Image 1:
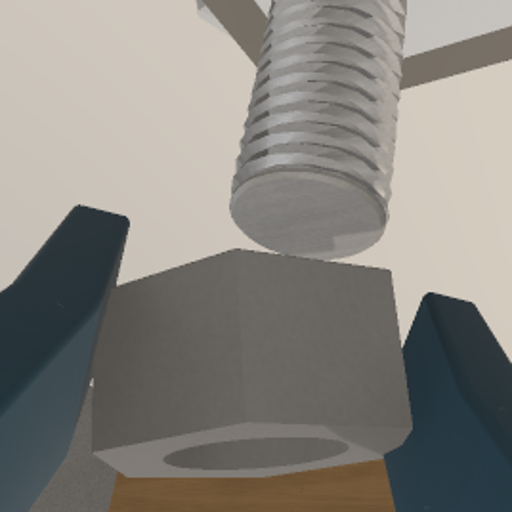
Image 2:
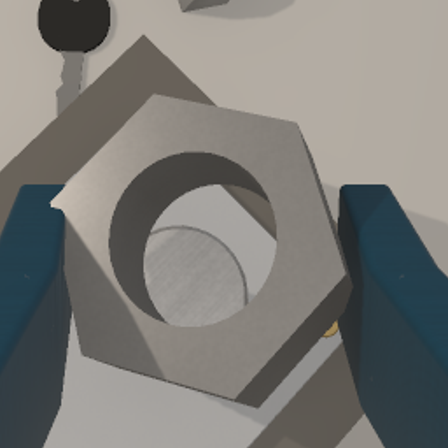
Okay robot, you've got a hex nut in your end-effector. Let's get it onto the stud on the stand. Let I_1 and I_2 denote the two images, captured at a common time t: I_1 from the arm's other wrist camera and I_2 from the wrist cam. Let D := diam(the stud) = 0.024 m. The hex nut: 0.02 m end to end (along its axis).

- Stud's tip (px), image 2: (179, 295)
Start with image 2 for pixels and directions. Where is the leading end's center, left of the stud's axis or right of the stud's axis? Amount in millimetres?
Right, 5.8 mm
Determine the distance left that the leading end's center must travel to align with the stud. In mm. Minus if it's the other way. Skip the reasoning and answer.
5.8
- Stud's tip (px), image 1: (306, 222)
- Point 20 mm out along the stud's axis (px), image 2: (183, 285)
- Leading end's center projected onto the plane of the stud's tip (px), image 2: (213, 269)
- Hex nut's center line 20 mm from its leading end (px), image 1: (256, 451)
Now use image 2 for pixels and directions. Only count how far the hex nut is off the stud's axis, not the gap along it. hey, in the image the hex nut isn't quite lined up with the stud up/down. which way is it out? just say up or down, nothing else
up
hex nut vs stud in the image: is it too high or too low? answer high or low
high
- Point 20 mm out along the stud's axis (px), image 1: (287, 347)
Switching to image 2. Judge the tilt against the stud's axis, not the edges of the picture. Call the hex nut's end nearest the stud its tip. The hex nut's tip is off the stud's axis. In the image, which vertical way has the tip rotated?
Down
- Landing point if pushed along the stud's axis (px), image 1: (261, 226)
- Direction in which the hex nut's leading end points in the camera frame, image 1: [-0.07, -0.91, 0.40]
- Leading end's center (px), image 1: (246, 307)
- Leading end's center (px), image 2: (218, 261)
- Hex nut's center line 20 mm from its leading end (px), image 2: (191, 237)
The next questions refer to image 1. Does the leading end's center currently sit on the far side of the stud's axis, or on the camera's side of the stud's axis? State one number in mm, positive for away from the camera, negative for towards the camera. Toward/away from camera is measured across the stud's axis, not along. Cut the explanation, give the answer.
3.2
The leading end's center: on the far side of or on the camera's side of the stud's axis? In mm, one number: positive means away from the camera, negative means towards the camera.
3.2
